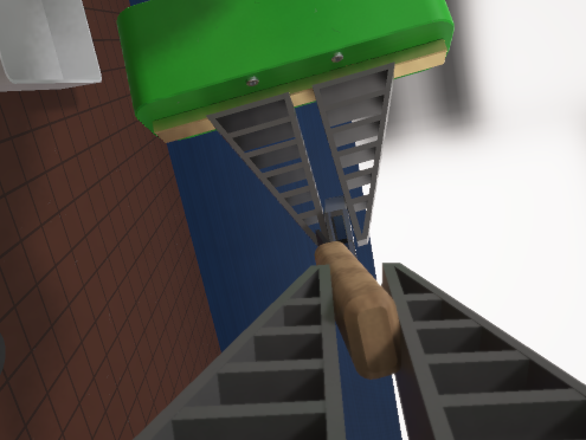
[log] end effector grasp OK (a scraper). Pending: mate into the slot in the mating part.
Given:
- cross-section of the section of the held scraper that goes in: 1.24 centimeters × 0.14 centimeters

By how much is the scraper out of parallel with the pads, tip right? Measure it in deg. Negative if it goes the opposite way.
-4.4

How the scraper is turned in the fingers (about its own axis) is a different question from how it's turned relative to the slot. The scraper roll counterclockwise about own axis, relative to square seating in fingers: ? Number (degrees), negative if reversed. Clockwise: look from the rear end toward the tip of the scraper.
10.8

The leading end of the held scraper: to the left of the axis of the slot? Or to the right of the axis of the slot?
Left

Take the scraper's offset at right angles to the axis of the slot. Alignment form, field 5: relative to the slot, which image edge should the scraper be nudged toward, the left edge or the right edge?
Right edge

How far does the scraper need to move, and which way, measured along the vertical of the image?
2.1 mm toward the top

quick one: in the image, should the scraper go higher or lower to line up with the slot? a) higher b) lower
a

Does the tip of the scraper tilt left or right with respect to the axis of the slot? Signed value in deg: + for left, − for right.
6.5

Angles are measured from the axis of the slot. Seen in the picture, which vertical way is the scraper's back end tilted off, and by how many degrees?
Up, 5.6°

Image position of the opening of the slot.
[340, 236]

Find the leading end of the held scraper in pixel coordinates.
[318, 243]

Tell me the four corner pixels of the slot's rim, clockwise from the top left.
[330, 217], [342, 215], [350, 255], [339, 257]

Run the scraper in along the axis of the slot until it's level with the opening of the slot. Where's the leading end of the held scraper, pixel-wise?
[318, 242]

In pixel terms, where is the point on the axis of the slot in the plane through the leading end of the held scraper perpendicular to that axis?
[340, 237]
